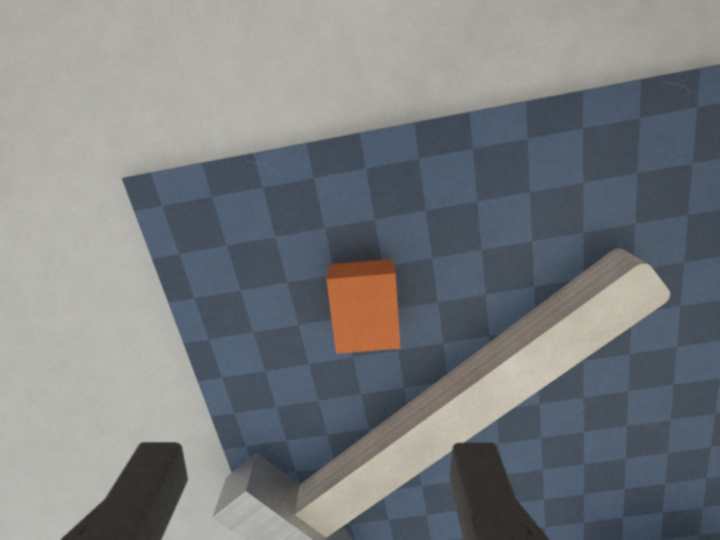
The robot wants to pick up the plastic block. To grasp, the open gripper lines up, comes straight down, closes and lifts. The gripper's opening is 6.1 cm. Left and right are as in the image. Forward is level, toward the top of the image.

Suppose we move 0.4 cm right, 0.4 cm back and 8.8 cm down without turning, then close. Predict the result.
It's held firmly, and lifts cleanly.

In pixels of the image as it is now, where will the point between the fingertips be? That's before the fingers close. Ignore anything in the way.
(347, 307)

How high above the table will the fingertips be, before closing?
0.3 cm

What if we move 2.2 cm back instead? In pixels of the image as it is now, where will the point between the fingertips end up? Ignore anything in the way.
(321, 530)

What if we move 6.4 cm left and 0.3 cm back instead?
(45, 471)

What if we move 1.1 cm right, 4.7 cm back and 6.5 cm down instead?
(362, 429)

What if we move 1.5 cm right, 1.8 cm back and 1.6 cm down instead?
(378, 468)

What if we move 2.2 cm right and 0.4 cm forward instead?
(412, 449)
